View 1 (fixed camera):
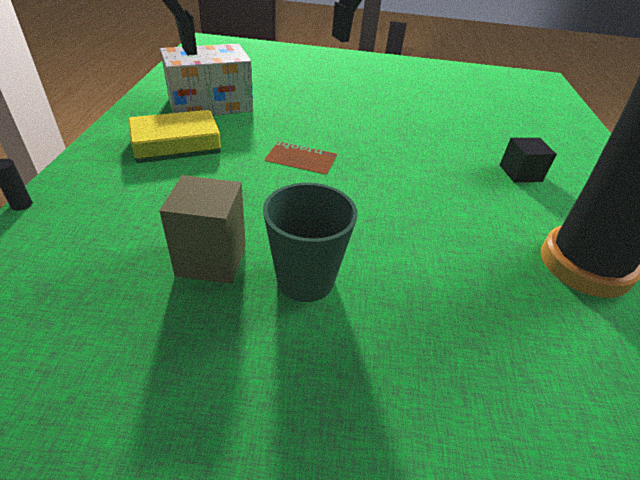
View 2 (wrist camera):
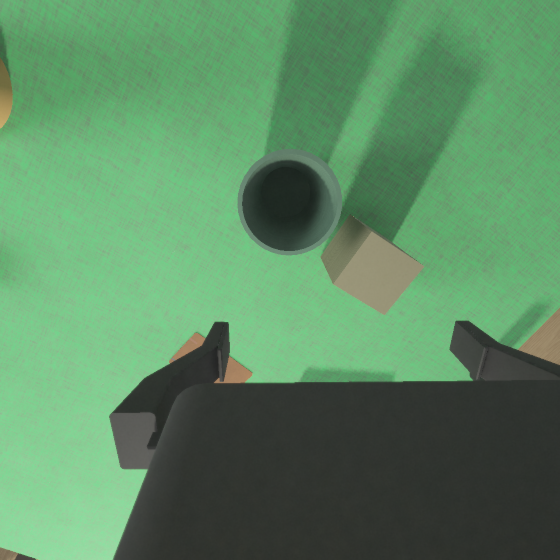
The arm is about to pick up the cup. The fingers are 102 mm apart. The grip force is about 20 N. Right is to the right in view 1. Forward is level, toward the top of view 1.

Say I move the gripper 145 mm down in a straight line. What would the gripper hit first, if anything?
The block
